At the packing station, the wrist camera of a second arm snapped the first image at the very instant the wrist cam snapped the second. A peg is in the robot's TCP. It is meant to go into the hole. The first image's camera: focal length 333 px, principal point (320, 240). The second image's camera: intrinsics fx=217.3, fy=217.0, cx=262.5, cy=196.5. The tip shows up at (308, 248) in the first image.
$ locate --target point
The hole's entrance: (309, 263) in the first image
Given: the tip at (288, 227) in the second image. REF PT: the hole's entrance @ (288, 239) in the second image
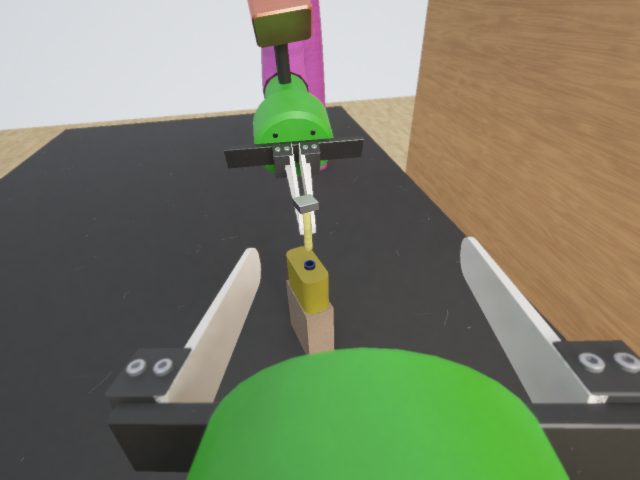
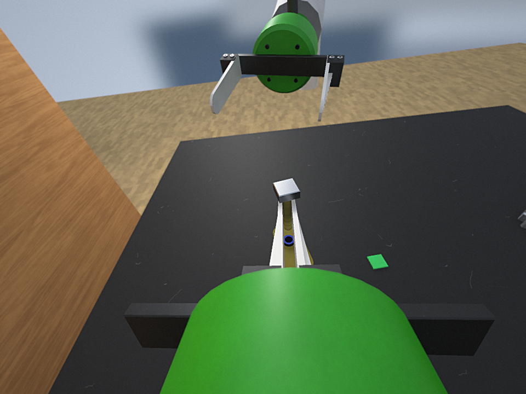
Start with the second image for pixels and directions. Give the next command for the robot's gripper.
It's lined up and straight, so guide it straight in.
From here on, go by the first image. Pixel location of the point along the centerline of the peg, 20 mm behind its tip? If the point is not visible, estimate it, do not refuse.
(307, 228)
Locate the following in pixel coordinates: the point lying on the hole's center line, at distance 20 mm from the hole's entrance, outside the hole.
(308, 244)
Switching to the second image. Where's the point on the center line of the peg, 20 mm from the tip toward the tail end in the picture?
(287, 211)
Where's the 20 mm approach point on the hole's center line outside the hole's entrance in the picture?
(287, 225)
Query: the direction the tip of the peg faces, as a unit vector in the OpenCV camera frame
[0.11, 0.72, 0.69]
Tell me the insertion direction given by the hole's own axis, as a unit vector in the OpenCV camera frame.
[0.11, 0.72, 0.69]
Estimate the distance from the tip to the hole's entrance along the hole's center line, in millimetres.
16.4
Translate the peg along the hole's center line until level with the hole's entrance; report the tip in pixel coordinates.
(288, 239)
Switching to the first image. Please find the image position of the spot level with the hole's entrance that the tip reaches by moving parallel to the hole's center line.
(309, 263)
